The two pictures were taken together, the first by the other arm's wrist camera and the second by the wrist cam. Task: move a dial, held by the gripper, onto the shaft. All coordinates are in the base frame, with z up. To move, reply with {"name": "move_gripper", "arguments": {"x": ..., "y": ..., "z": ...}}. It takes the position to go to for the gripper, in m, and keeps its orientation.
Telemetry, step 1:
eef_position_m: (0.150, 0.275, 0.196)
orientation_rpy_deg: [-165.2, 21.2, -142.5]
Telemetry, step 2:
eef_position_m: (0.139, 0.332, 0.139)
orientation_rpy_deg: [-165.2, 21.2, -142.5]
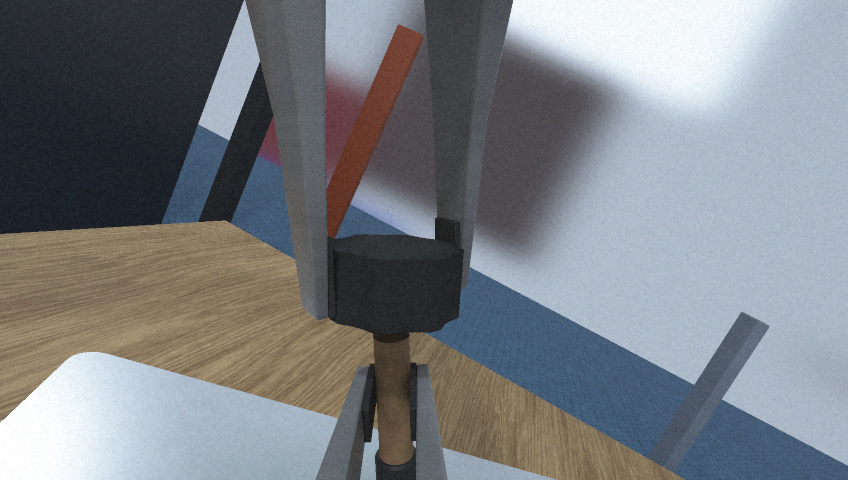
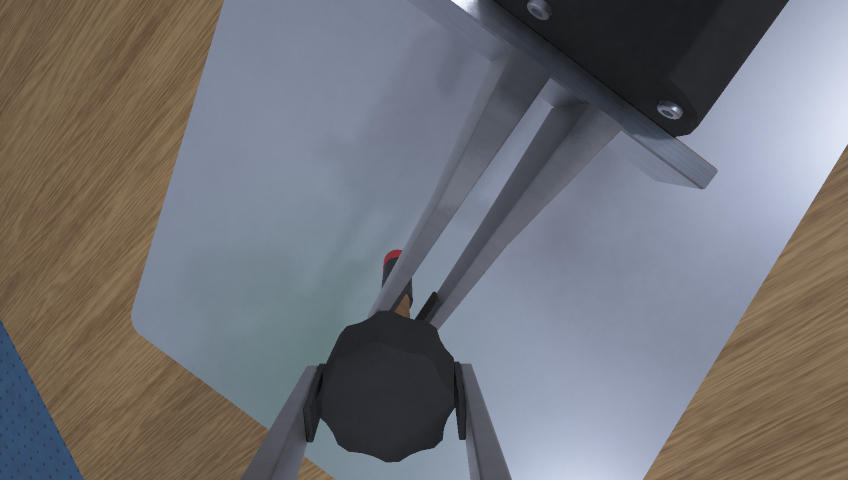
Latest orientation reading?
[-165.2, 21.2, -142.5]
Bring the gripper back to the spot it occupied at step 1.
{"name": "move_gripper", "arguments": {"x": 0.150, "y": 0.275, "z": 0.196}}
